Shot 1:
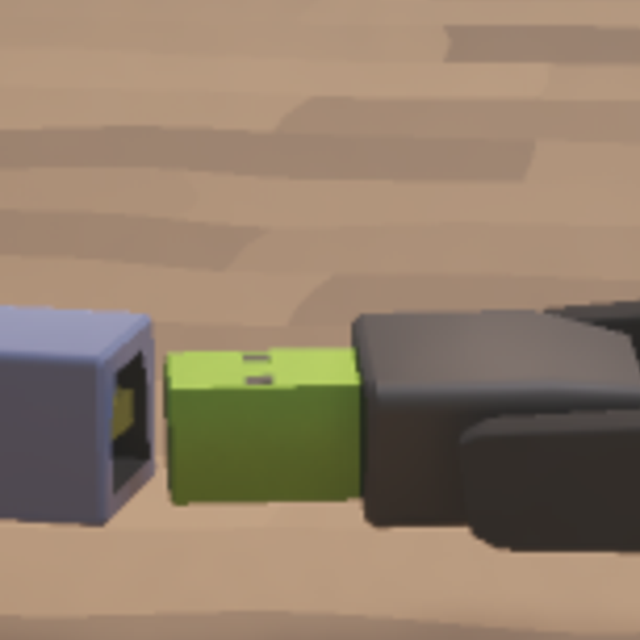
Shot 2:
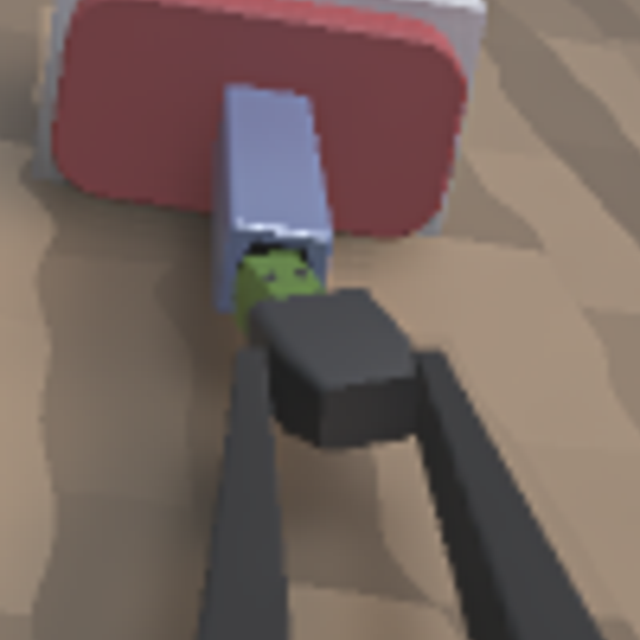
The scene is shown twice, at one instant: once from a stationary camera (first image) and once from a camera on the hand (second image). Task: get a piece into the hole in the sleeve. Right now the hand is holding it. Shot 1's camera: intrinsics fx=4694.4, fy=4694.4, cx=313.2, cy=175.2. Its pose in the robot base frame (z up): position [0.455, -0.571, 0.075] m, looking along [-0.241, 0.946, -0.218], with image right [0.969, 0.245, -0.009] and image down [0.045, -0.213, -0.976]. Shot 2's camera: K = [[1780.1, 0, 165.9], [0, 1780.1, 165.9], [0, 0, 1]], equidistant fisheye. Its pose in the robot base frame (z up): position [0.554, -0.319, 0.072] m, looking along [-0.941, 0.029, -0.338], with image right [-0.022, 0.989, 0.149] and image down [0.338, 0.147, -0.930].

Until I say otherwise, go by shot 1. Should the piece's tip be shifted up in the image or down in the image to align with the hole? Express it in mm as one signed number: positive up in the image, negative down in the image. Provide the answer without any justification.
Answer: 0.2

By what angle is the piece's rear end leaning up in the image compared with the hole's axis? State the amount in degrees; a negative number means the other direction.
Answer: 5

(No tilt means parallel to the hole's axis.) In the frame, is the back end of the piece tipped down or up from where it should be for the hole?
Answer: up

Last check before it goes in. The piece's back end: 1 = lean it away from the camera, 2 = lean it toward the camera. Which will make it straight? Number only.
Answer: 2

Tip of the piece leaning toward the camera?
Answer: Yes

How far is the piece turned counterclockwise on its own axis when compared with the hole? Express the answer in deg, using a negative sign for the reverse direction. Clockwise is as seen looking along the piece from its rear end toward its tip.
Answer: 9

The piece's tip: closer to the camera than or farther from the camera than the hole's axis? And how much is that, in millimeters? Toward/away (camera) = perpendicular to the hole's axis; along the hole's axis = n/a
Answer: Closer, 0.8 mm

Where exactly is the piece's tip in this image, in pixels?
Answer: [166, 424]

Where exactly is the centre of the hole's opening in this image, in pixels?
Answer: [130, 419]

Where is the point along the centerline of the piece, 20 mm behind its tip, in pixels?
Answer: [487, 416]

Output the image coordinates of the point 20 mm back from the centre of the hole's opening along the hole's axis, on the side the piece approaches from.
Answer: [443, 438]

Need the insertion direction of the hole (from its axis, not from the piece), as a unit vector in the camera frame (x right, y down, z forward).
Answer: [-0.97, -0.04, 0.24]

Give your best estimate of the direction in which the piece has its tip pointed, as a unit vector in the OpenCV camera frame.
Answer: [-1.00, 0.02, -0.07]

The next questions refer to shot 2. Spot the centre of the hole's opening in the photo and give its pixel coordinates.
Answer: [273, 275]

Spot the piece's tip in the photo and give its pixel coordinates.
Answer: [267, 283]

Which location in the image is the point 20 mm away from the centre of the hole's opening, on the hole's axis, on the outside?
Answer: [280, 354]

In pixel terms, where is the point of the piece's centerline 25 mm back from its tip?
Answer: [353, 392]

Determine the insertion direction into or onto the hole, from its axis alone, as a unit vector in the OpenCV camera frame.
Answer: [0.02, -0.34, 0.94]

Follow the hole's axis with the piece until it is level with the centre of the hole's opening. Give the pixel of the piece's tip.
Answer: [266, 274]

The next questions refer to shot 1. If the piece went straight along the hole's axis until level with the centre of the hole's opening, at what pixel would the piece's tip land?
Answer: [126, 422]

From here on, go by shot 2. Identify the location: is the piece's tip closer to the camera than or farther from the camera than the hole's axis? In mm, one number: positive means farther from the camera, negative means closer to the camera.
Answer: -0.2
